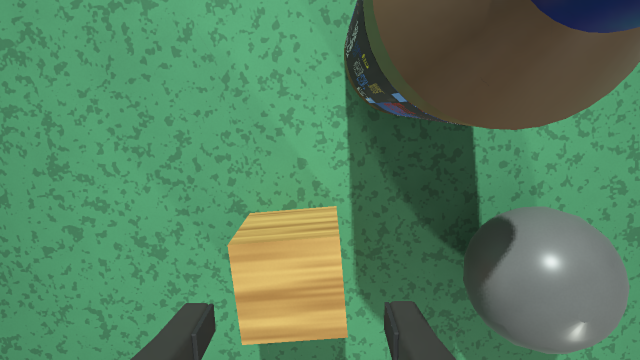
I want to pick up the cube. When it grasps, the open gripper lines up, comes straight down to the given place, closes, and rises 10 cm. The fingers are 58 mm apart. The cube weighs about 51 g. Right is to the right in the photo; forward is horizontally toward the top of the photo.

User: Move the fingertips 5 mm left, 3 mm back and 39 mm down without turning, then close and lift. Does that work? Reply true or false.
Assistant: true

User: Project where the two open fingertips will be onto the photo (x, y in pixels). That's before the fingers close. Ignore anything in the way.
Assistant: (230, 273) and (359, 272)

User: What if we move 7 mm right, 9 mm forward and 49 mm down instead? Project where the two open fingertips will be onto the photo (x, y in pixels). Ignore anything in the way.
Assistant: (258, 240) and (383, 239)

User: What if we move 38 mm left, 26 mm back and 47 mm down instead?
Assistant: (168, 310) and (287, 309)
